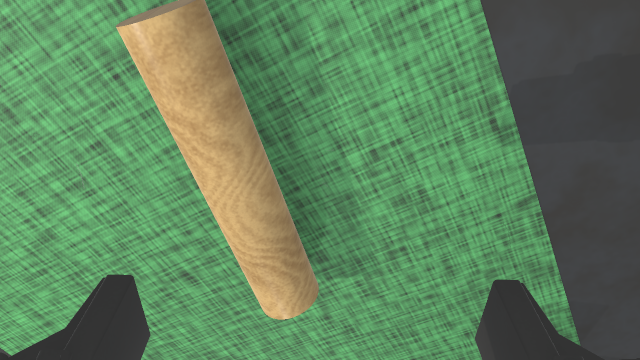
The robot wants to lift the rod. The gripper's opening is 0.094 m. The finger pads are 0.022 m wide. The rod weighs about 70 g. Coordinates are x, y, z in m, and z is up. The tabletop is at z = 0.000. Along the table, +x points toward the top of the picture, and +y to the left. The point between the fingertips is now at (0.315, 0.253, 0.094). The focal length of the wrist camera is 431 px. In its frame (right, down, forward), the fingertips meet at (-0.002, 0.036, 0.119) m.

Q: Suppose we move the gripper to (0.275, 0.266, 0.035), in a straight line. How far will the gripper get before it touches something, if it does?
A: All the way

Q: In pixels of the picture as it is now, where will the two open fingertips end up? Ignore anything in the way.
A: (179, 264) and (392, 266)
